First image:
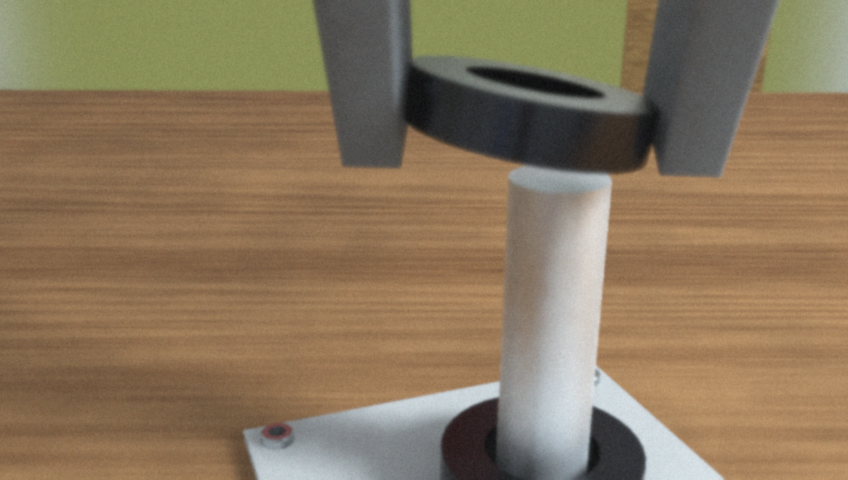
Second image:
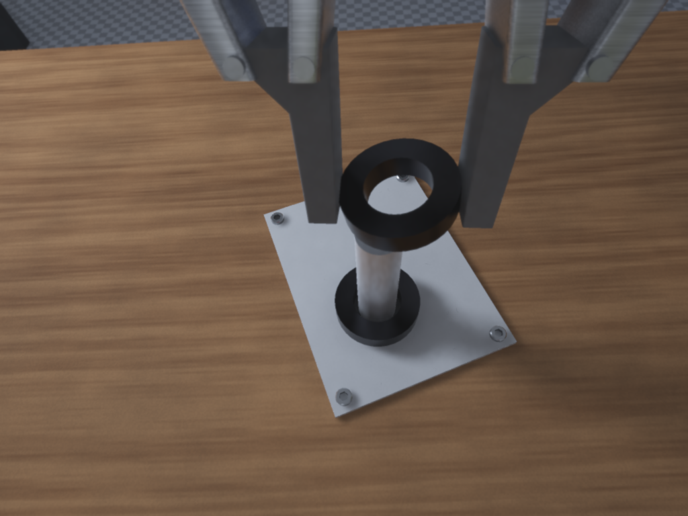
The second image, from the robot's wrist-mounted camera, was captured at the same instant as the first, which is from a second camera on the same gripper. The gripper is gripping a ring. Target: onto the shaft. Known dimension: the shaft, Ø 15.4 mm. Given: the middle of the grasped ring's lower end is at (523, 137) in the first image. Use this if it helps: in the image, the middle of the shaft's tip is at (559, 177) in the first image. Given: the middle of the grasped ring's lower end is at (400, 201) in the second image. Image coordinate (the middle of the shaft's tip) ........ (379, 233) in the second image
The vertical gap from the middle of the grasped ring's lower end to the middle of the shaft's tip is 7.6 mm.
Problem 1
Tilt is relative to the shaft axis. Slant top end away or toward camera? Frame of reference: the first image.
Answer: toward
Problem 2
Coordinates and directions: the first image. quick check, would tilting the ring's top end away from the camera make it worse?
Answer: yes
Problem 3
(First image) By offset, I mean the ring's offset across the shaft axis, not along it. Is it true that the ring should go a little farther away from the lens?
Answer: Yes
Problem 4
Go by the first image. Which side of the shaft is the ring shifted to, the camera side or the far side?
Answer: The camera side, 7.0 mm.
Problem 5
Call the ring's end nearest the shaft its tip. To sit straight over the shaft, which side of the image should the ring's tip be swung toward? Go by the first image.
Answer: Right
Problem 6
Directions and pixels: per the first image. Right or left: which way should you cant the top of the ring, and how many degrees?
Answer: Left, 9 degrees
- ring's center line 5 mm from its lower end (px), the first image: (530, 103)
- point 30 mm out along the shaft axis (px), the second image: (381, 165)
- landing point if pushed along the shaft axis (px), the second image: (399, 216)
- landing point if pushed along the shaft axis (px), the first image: (520, 189)
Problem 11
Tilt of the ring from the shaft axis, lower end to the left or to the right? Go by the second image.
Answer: right
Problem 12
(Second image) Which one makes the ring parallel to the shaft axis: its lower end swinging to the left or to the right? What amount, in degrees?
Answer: 9° left
